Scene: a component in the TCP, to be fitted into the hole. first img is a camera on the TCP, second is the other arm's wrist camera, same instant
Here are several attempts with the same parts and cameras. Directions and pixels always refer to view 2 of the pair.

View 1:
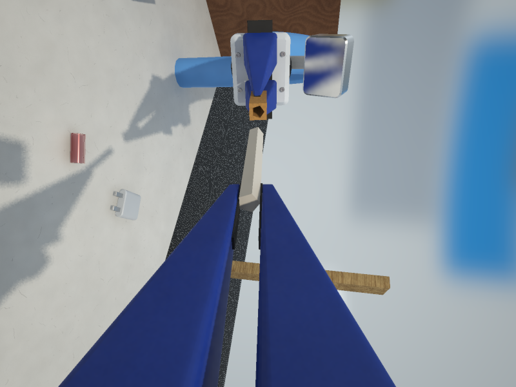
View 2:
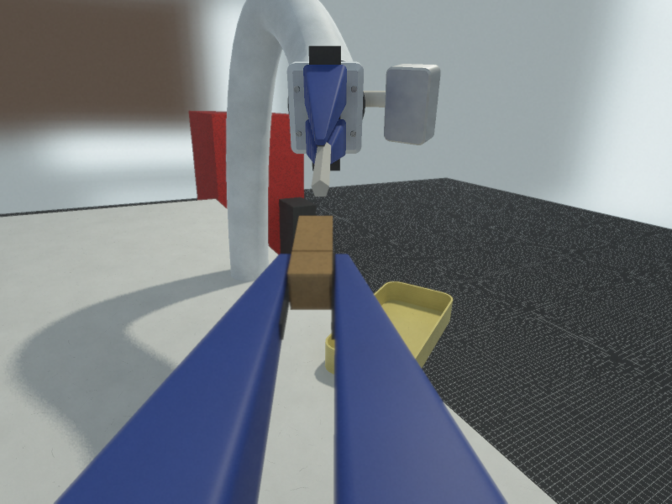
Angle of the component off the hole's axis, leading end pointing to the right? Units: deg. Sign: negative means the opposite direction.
0
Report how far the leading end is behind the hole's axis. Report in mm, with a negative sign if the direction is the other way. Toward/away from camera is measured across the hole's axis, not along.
0.0
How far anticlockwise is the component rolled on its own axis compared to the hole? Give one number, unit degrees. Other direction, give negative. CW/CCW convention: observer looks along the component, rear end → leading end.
0
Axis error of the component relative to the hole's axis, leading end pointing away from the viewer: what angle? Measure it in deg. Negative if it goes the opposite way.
0
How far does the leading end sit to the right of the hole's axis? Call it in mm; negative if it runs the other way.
0.0

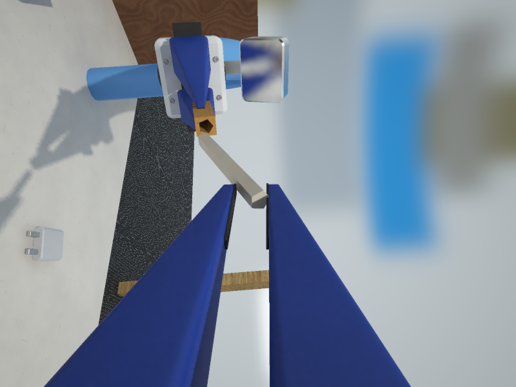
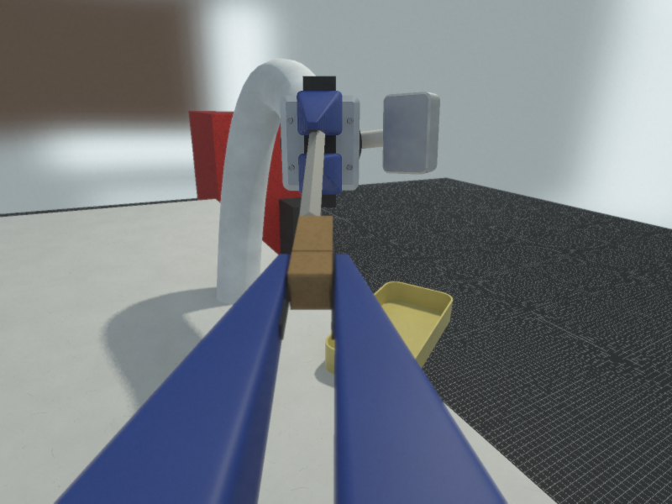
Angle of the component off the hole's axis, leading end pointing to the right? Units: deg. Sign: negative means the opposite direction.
1
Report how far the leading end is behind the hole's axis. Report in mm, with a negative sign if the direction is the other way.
2.2
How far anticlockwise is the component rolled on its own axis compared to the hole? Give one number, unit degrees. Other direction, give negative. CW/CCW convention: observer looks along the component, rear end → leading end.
0
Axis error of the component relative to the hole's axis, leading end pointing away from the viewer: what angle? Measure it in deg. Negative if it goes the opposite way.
12
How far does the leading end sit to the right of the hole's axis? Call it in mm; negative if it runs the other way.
-2.6

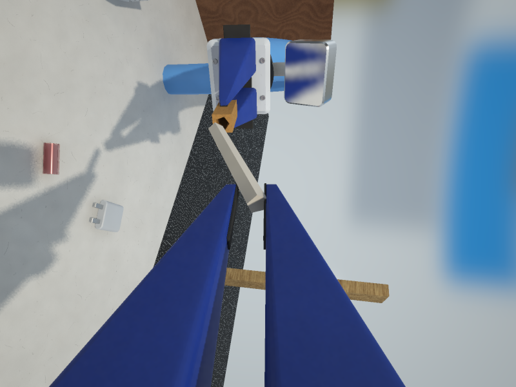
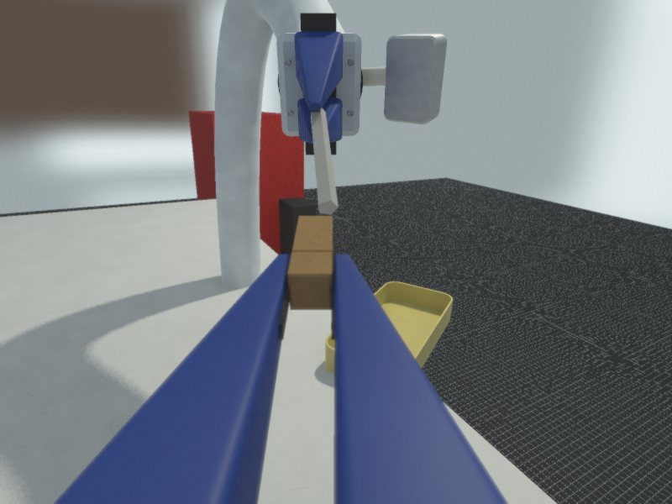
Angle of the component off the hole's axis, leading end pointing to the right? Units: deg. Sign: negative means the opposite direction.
7
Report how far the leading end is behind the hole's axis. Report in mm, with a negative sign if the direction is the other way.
0.1
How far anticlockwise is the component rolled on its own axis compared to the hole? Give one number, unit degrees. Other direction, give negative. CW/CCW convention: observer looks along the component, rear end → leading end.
19
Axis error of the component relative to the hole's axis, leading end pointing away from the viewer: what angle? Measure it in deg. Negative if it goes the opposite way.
20
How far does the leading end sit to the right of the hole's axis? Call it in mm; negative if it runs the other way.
3.4
